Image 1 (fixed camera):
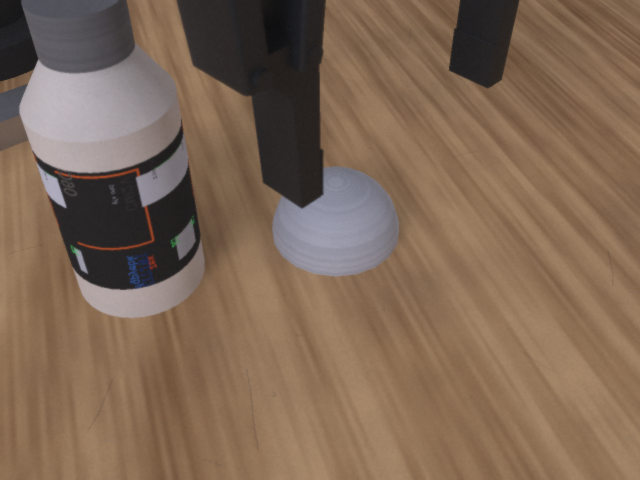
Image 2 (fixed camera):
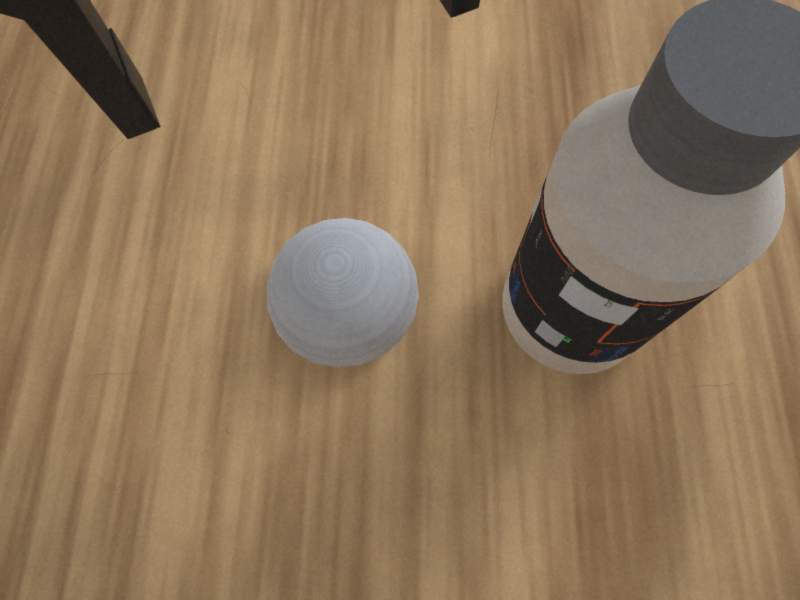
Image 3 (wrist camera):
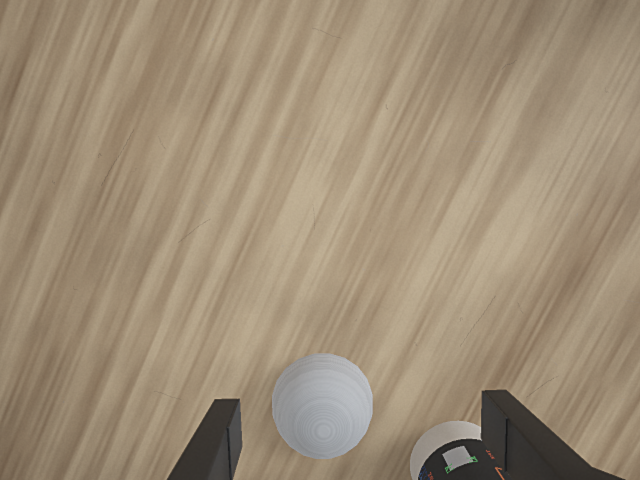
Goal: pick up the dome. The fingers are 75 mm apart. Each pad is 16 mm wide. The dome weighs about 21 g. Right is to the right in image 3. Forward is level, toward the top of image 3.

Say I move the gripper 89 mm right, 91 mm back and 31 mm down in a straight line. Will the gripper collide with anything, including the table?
Yes.
